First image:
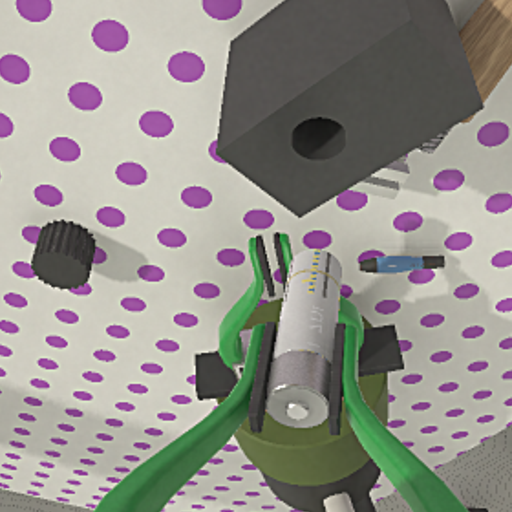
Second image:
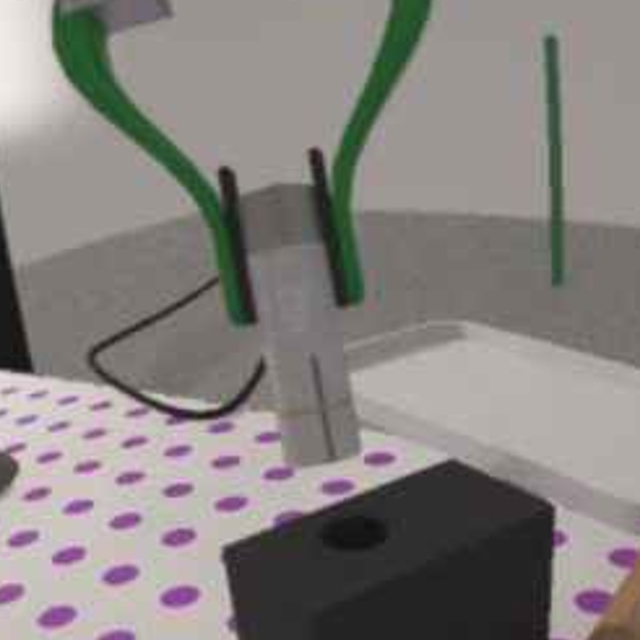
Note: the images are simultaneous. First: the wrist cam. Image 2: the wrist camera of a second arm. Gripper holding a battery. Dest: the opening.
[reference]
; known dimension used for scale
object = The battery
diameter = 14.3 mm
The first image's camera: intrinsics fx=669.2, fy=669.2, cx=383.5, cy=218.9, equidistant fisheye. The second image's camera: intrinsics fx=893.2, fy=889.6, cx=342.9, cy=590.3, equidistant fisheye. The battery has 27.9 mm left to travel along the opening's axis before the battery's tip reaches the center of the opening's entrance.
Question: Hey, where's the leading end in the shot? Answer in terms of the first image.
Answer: (315, 269)

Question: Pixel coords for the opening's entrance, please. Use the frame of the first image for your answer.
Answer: (318, 139)

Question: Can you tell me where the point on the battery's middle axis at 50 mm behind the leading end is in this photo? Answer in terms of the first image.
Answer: (297, 408)

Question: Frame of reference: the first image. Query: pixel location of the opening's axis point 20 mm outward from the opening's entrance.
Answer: (321, 190)

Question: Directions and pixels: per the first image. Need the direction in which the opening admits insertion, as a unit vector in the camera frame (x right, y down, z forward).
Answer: [-0.10, -0.74, 0.67]

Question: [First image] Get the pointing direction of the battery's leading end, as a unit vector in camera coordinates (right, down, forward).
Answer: [0.00, -0.54, 0.84]

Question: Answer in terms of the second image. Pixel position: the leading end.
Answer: (323, 459)

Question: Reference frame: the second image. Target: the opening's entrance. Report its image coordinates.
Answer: (354, 532)

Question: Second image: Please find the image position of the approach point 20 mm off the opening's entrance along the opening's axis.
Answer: (347, 449)

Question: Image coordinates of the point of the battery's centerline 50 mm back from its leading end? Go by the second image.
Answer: (274, 192)

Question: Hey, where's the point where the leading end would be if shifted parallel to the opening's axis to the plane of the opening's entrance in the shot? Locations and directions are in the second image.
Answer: (337, 587)

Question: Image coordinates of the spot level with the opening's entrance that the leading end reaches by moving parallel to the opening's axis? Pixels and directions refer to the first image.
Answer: (312, 196)

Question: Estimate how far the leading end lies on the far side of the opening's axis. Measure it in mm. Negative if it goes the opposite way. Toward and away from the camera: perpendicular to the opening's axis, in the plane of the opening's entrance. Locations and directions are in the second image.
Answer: -22.0

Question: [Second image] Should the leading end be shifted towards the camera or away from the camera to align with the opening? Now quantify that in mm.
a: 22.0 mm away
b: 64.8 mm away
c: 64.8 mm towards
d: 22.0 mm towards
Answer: a

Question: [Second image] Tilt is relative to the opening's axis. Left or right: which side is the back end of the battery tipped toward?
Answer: Left

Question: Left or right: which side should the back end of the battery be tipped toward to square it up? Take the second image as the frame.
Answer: Right

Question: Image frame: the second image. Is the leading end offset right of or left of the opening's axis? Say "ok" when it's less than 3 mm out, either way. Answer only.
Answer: Left

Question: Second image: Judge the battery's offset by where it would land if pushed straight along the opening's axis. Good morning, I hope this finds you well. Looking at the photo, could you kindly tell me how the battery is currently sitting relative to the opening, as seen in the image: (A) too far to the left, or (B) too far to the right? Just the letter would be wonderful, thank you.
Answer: A

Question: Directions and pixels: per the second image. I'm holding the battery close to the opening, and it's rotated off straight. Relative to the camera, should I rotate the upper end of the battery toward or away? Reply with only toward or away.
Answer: toward

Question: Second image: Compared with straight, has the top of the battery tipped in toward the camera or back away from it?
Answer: It has tipped 16 degrees back away from the camera.
